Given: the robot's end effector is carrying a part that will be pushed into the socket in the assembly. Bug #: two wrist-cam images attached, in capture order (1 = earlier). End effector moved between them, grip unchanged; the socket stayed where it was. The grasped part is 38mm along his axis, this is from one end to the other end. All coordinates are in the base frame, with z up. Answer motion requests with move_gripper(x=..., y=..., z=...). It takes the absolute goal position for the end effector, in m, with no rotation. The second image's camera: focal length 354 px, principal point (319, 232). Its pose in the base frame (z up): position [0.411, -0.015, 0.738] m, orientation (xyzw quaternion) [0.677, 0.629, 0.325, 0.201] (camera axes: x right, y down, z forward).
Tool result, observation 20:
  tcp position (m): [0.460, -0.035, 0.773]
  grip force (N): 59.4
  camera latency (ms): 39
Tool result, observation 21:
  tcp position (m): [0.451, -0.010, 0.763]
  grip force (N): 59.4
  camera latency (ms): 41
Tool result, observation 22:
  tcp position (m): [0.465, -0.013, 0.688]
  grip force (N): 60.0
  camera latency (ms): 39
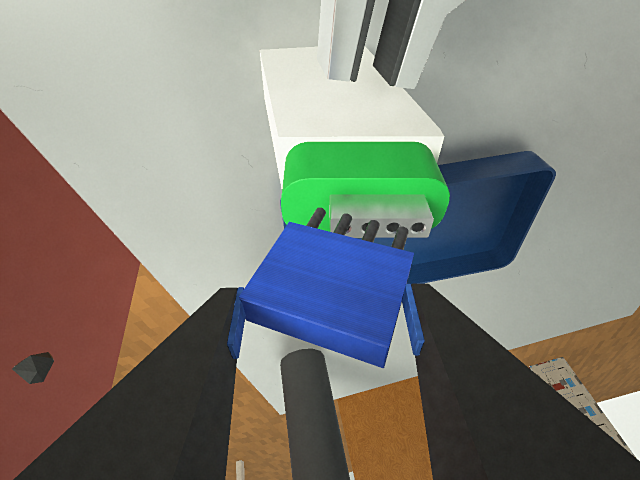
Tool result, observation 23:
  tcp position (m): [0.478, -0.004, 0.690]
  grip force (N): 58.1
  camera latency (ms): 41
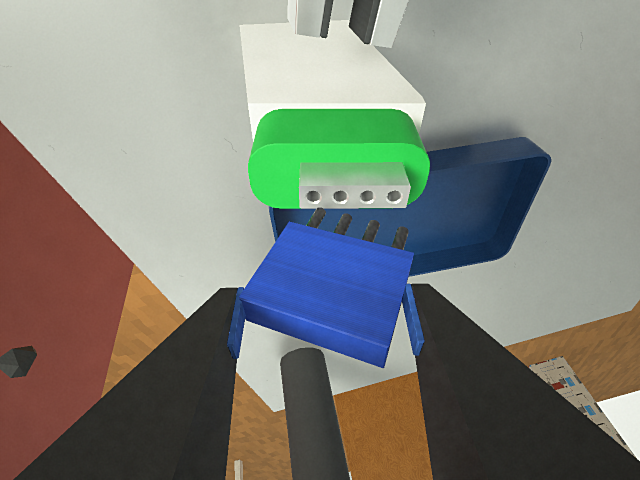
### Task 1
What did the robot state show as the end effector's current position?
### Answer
[0.478, -0.004, 0.690]
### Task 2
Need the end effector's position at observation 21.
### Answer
[0.451, -0.010, 0.763]
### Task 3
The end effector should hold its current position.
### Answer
move_gripper(x=0.478, y=-0.004, z=0.690)
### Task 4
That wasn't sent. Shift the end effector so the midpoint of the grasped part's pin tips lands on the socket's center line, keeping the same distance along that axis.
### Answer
move_gripper(x=0.476, y=-0.005, z=0.690)
